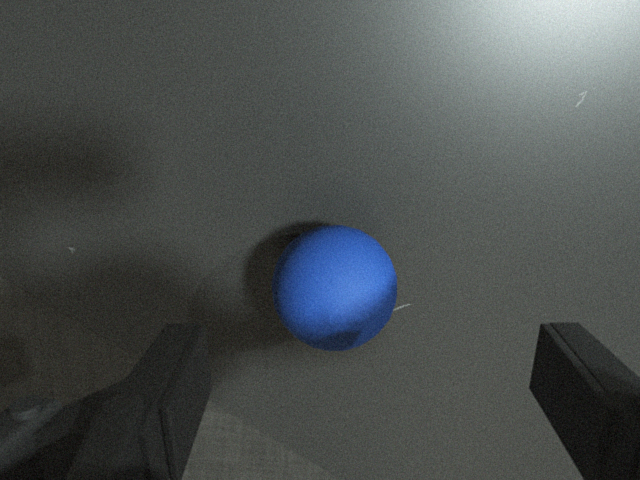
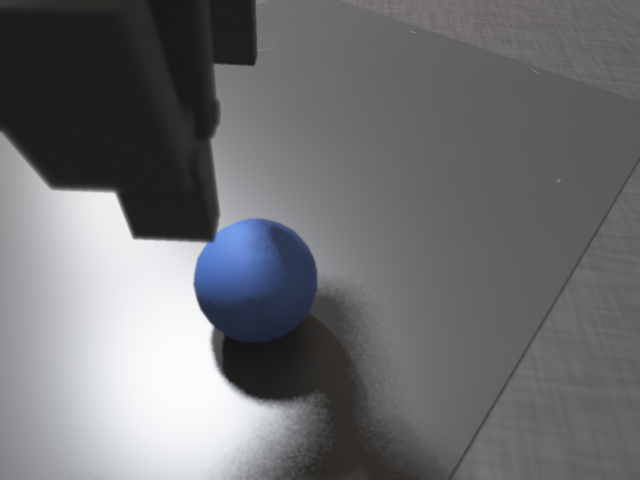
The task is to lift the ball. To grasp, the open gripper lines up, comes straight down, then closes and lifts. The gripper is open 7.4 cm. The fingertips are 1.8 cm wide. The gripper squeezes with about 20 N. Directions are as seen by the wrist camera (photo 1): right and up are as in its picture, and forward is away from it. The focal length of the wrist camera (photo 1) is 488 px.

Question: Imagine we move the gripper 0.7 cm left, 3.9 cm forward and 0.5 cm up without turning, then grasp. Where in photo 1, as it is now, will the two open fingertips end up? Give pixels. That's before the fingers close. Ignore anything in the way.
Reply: (213, 309) and (453, 309)

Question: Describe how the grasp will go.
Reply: It slips out as the fingers close.
